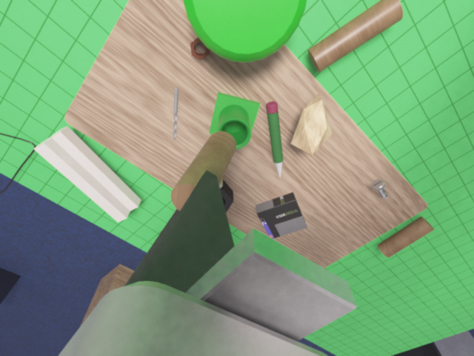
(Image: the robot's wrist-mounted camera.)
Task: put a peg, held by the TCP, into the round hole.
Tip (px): (222, 144)
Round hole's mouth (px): (234, 134)
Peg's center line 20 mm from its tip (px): (215, 156)
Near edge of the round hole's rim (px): (234, 121)
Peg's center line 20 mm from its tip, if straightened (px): (221, 157)
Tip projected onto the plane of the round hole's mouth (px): (223, 124)
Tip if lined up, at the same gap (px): (235, 155)

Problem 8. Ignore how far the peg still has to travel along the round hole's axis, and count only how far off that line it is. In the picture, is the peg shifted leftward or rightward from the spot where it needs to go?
It's shifted leftward.

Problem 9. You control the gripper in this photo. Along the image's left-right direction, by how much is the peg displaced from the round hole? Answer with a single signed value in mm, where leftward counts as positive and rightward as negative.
+10.5 mm

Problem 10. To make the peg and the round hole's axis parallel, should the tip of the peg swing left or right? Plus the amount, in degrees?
13° left

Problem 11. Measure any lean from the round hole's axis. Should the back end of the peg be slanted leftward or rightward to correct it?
It should be slanted rightward.

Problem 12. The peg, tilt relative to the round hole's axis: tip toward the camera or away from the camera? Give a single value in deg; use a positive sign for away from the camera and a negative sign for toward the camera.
2

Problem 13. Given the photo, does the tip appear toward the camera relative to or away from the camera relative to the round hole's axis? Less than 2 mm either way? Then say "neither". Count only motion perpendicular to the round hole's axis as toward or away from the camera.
Toward

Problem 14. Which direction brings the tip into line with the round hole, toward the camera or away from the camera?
Away
